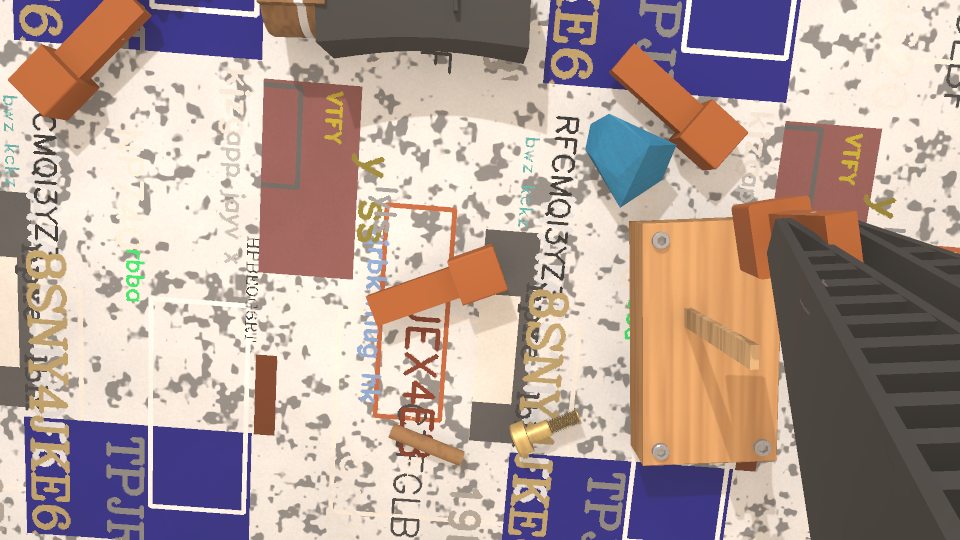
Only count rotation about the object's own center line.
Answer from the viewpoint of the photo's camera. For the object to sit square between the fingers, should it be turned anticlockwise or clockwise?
clockwise
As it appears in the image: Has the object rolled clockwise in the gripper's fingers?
no
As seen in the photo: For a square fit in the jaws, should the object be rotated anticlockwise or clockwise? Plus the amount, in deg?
clockwise, 7.8°
